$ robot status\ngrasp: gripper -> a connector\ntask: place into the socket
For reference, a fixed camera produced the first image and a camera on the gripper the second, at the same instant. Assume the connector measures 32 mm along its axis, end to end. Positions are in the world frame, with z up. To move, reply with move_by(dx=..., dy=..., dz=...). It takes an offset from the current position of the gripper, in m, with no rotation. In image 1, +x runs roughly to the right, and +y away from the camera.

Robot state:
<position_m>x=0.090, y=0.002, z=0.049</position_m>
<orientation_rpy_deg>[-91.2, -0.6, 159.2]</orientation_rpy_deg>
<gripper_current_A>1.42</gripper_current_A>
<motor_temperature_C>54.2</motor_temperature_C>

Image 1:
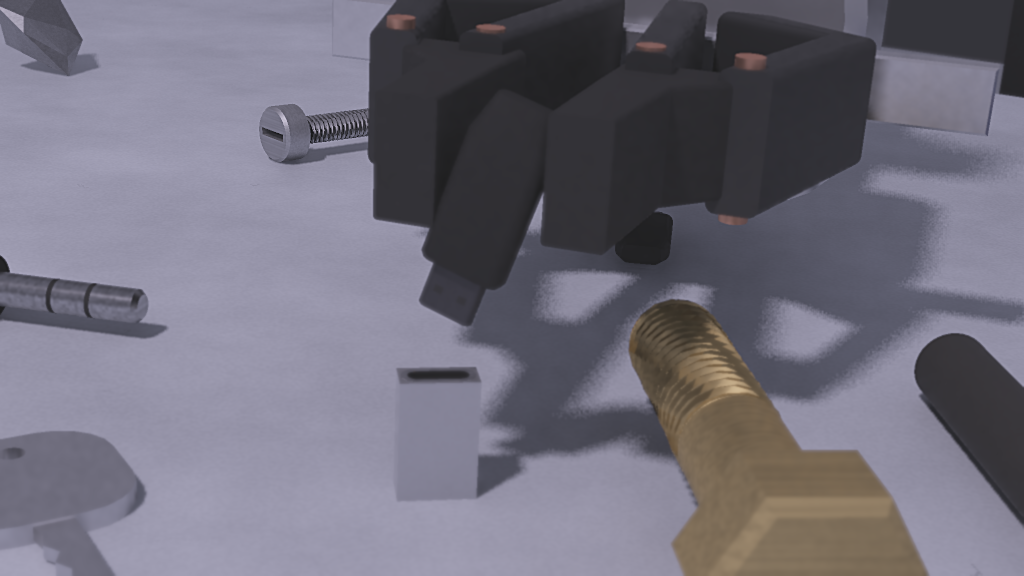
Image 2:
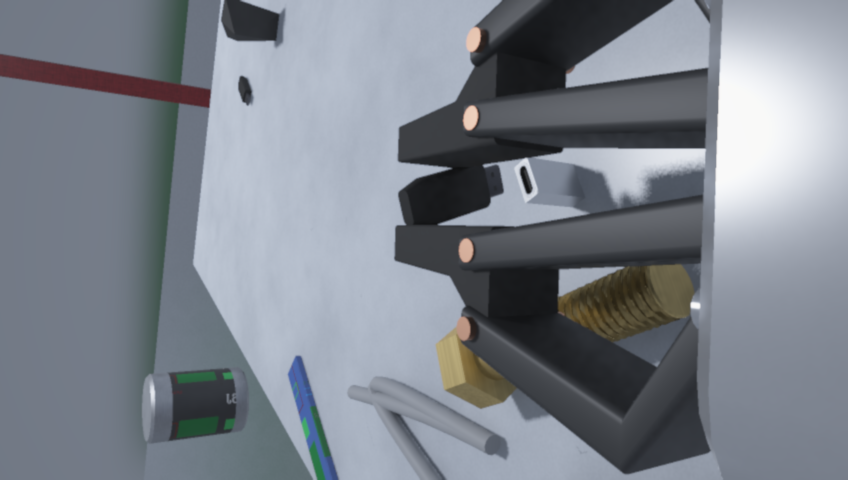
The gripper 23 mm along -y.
move_by(dx=0.000, dy=-0.023, dz=0.000)
